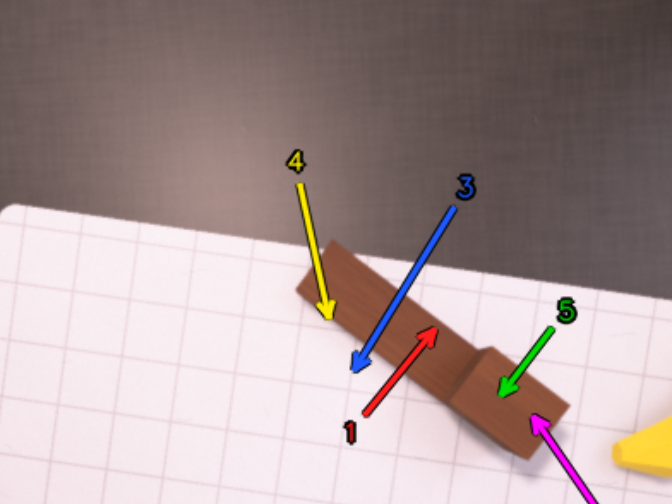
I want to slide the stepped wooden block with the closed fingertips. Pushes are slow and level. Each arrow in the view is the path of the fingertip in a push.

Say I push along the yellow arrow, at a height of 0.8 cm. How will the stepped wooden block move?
It slides, and turns counterclockwise by about 15° (seen from above).

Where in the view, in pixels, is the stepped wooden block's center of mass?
[453, 369]

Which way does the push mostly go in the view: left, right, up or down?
down
